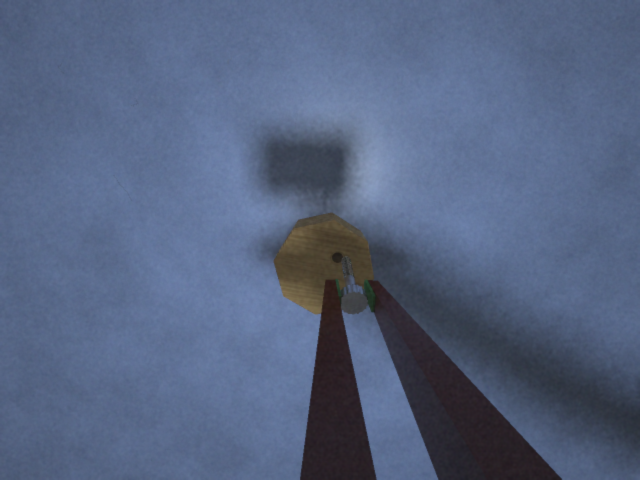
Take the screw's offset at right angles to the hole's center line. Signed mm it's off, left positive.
-4.9 mm
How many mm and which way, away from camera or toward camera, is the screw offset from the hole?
2.2 mm away from the camera.
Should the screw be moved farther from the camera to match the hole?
No
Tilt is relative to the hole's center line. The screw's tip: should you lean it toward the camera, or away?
away
